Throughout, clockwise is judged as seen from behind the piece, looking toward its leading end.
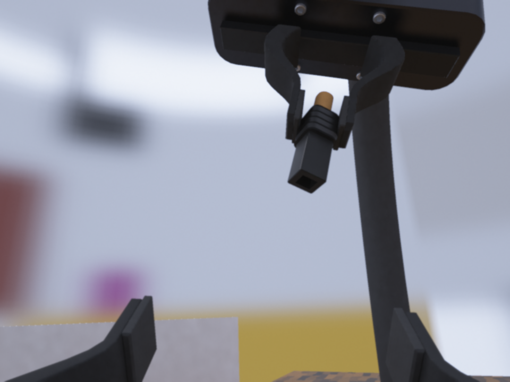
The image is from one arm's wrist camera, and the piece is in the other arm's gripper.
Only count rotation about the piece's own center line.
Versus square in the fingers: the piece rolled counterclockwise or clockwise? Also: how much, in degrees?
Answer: 24° counterclockwise
